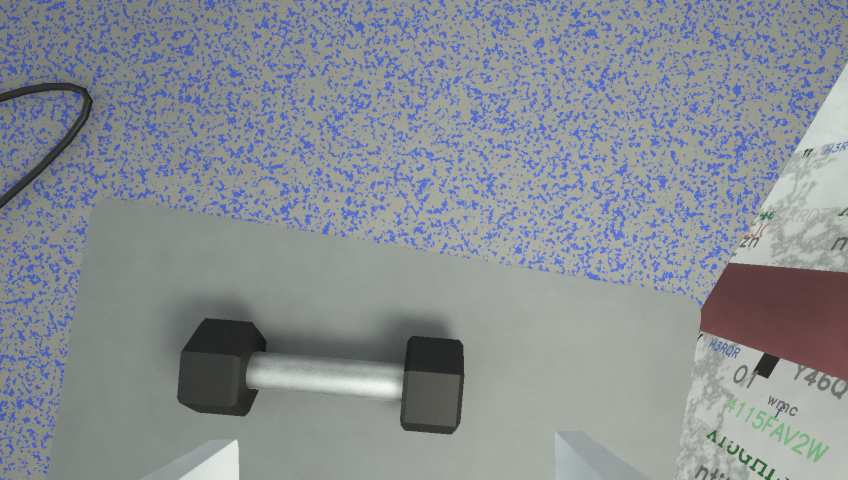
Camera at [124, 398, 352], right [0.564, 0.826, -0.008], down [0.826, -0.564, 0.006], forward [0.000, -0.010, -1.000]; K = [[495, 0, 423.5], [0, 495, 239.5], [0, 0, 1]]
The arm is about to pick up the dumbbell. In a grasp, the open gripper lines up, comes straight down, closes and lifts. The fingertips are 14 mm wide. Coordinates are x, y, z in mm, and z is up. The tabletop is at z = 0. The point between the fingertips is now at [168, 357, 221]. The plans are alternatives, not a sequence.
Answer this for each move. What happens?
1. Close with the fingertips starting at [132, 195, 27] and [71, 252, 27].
It slips out as the fingers close.
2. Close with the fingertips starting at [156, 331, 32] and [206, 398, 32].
It slips out of the fingers as they lift.
